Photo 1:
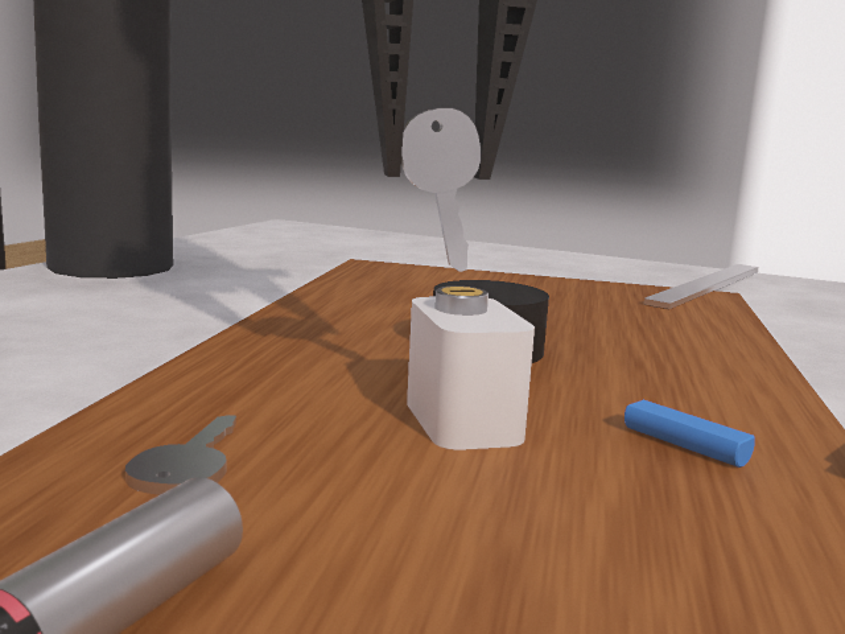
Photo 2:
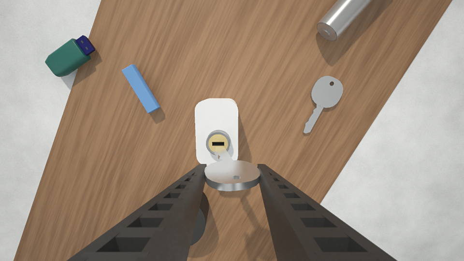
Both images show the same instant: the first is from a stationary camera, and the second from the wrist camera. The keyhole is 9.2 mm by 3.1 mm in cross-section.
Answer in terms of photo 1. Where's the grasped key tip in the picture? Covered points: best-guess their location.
(462, 270)

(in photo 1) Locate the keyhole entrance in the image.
(462, 291)

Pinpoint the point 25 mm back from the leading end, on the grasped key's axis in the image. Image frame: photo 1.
(449, 201)

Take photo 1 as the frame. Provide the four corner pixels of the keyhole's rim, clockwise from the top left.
(448, 290), (473, 290), (475, 292), (451, 292)

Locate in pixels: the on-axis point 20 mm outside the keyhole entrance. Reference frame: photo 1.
(465, 235)

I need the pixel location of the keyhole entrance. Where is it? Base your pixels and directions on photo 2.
(218, 143)

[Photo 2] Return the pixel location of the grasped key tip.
(217, 148)

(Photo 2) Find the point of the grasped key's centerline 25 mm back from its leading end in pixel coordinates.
(224, 161)

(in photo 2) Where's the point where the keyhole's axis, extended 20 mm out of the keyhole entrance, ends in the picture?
(216, 151)

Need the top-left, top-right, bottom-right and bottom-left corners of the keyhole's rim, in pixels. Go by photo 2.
(212, 141), (224, 141), (224, 145), (212, 145)

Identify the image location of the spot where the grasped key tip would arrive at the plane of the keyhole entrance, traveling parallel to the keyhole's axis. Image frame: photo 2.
(218, 145)

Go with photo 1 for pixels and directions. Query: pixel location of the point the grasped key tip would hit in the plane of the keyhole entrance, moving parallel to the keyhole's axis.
(461, 290)

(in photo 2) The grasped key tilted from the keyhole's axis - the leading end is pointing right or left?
Left

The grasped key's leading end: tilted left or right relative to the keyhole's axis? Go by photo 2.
Left

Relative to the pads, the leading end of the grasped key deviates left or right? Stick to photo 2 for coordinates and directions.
Left

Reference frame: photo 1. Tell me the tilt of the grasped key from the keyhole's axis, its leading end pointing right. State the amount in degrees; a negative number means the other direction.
14

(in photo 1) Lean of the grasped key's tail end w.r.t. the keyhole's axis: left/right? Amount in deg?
14° left
